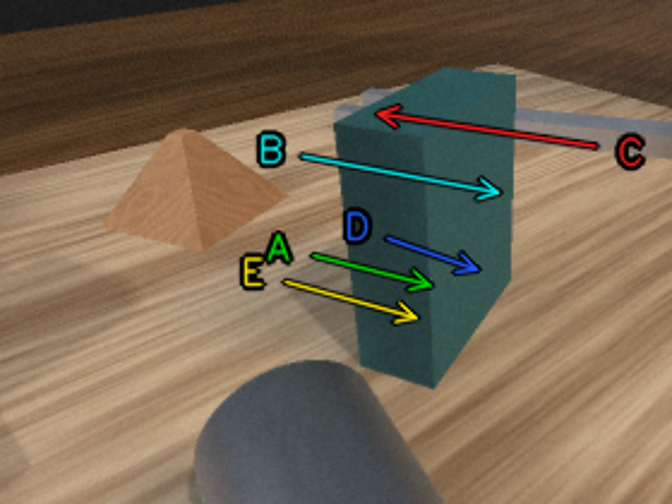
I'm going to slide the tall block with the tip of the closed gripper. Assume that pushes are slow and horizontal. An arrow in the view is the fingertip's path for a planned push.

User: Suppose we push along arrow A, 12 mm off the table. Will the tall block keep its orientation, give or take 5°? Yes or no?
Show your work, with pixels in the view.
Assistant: The push goes from (313, 255) to (429, 284).
In the view, it goes mostly right.
The center of mass is at (439, 218). Projected to the push's height, it's at (442, 288).
The push's line passes through the center of mass.
Pushing right, through the center of mass, slides it with almost no turn.
Answer: Yes
